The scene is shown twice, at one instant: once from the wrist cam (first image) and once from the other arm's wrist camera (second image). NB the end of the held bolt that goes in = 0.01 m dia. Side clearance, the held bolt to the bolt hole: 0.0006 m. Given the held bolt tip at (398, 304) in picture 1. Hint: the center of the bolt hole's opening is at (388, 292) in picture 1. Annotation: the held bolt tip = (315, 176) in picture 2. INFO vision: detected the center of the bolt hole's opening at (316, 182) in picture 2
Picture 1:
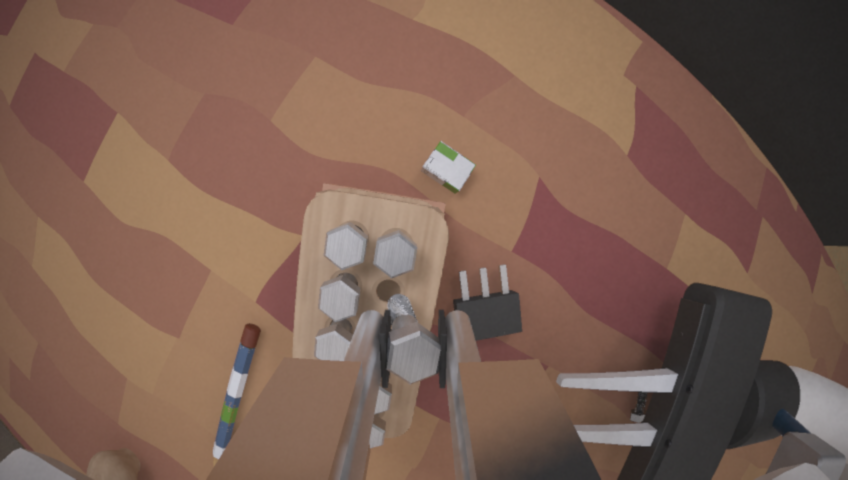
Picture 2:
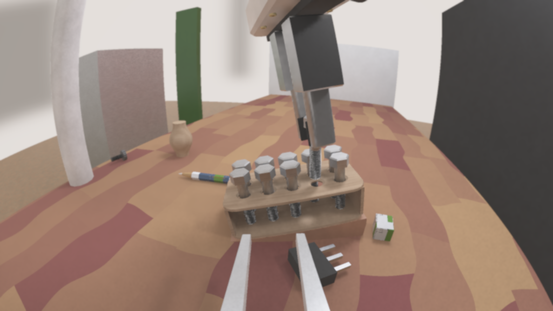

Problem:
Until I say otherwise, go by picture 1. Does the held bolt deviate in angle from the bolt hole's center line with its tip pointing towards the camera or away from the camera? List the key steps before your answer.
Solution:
Tip at (398, 304)
50 mm back along its center line: (413, 353)
If it were straight, that would be at (398, 361)
The difference has a component of 8.0 px towards the camera
At about 2.85 px/mm, that's 8.0 / 2.85 = 2.8 mm
Its rear end leans asin(2.8 / 50) = 3° that way, so its tip points away from the camera
=> away
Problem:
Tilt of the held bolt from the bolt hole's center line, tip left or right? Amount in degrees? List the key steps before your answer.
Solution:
Tip at (398, 304)
50 mm back along its center line: (413, 353)
If it were straight, that would be at (398, 361)
The difference has a component of 14.7 px right
At about 3.3 px/mm, that's 14.7 / 3.3 = 4.5 mm
Its rear end leans asin(4.5 / 50) = 5° that way, so its tip points left
=> 5° left
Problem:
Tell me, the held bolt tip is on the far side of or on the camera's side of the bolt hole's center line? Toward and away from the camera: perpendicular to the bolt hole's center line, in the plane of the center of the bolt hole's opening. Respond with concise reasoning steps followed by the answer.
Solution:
Picture 1: tip at (398, 304), bolt hole at (388, 292)
Picture 2: tip at (315, 176), bolt hole at (316, 182)
Let g be the gap along the axis, d the offset away from picture 1's camera, and s the offset to the right in picture 1
s ≈ 4.8 mm
In picture 1 it looks 4.8 mm out along the axis: 0.32 g + 0.95 d - 0.04 s = 4.8
In picture 2 it looks 4.9 mm out along the axis: 0.87 g - 0.14 d - 0.48 s = 4.9
Solving: g = 8.7 mm, d = 2.3 mm
=> far side
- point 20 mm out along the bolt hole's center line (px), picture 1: (386, 308)
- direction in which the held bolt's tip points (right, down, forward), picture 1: [-0.15, -0.13, 0.98]
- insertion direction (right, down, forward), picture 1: [-0.06, -0.18, 0.98]
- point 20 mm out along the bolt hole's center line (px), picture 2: (315, 162)
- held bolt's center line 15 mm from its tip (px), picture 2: (315, 161)
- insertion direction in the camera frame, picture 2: [0.14, 0.91, 0.38]
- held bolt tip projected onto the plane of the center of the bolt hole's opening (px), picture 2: (315, 185)
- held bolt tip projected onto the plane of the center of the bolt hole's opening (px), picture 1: (398, 297)
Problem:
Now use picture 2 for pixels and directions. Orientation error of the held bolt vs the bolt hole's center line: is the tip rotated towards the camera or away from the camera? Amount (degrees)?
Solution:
4° away
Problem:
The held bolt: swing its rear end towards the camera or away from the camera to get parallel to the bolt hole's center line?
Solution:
away
